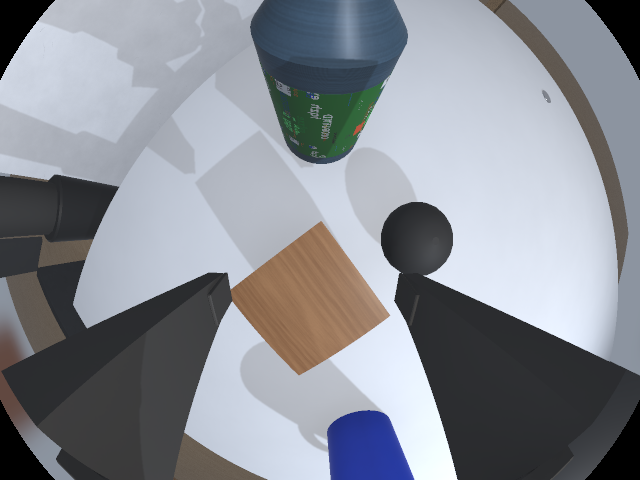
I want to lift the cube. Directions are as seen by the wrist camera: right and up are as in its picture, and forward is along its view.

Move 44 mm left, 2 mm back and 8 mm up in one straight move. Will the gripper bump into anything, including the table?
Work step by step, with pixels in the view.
Path of the gripper's tip: (313, 289) to (214, 270)
Height above the table: 67 mm to 68 mm
Nothing is in the way.
Answer: No.

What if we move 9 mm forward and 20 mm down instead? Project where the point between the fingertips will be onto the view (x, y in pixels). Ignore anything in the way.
(314, 325)

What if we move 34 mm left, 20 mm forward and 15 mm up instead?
(250, 251)

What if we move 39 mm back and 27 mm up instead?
(308, 215)
